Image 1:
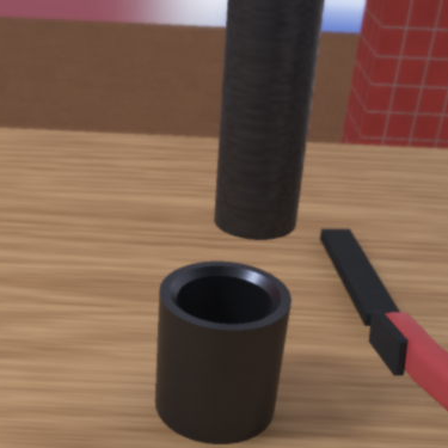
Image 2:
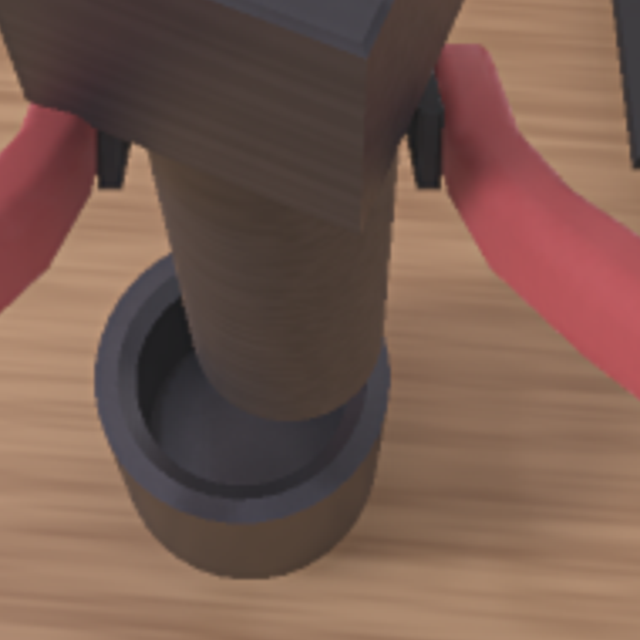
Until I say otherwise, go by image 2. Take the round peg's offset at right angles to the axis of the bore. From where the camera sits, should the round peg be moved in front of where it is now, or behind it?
behind
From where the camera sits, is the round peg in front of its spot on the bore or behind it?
in front
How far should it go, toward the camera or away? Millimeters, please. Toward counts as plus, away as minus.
-1 mm
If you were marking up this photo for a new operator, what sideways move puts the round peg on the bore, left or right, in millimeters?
Left, 5 mm
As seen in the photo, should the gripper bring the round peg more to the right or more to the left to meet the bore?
It should bring it more to the left.
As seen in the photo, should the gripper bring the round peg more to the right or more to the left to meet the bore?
It should bring it more to the left.
